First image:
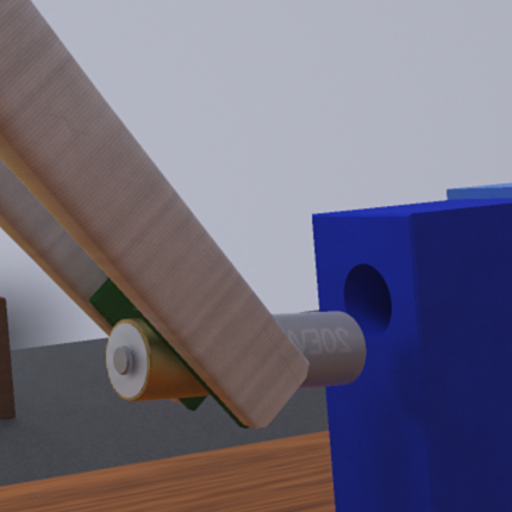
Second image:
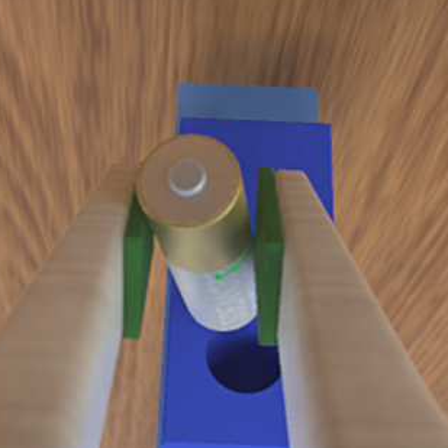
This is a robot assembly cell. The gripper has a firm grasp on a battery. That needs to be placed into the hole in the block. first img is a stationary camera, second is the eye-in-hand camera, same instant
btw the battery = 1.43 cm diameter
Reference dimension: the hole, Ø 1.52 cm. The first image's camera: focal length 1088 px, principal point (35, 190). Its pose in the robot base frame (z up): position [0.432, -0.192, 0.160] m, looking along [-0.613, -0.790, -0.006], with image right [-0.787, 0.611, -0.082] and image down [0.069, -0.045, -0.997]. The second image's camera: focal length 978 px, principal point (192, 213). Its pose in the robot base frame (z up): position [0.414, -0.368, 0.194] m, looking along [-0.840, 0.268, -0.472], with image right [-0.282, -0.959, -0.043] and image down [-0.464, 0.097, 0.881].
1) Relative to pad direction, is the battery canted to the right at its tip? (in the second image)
Yes
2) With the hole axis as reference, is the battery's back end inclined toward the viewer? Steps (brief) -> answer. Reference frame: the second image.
Tip at (224, 293)
50 mm back along its center line: (187, 179)
If it were straight, that would be at (238, 147)
The difference has a component of 35.9 px toward the viewer
At about 6.31 px/mm, that's 35.9 / 6.31 = 5.7 mm
Its back end leans asin(5.7 / 50) = 7° that way, so its tip points away from the viewer
So: Yes
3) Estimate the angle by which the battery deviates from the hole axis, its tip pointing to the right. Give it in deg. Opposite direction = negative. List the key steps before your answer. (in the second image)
Tip at (224, 293)
50 mm back along its center line: (187, 179)
If it were straight, that would be at (238, 147)
The difference has a component of 45.3 px to the left
At about 7.37 px/mm, that's 45.3 / 7.37 = 6.1 mm
Its back end leans asin(6.1 / 50) = 7° that way, so its tip points to the right
So: 7
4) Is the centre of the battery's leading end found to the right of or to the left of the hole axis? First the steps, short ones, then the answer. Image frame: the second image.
Tip at (224, 293), hole at (246, 354)
Gap along the axis ≈ 10.7 mm
Pushed straight in, it lands at (222, 315)
Its miss has a component of 28.4 px to the left
Scale that way ≈ 5.29 px/mm
Offset = 28.4 / 5.29 = 5.4 mm
So: Left
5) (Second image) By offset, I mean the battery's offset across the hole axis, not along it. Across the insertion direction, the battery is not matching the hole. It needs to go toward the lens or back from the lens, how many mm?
Toward the lens, 7.2 mm.
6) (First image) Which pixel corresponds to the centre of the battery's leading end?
(340, 347)
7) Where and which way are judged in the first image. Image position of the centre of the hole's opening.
(367, 300)
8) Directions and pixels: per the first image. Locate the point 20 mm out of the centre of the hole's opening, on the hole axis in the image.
(283, 312)
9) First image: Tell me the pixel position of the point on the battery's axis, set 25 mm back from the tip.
(239, 353)
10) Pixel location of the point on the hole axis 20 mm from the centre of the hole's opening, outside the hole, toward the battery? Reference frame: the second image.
(252, 314)
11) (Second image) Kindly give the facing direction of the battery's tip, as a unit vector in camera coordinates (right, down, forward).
[0.13, 0.38, 0.92]
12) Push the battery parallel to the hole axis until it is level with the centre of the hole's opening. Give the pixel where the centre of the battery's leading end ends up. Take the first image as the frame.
(385, 340)
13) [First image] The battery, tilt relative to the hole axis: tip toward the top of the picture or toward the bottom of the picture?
Down
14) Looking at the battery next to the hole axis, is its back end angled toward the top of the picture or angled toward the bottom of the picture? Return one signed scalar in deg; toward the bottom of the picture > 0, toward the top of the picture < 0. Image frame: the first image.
-4
